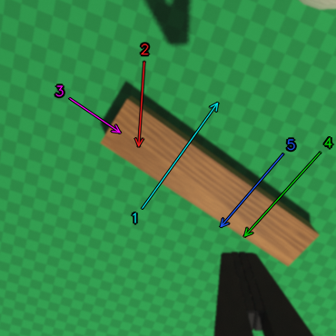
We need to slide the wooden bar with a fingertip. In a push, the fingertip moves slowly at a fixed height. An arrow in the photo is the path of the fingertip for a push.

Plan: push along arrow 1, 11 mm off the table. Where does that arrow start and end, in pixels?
From (142, 208) to (217, 103)

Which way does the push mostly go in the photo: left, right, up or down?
up

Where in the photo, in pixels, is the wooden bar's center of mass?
(215, 187)

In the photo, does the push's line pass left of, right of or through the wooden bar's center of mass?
Left of it

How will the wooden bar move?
It slides, and turns clockwise by about 40° (seen from above).
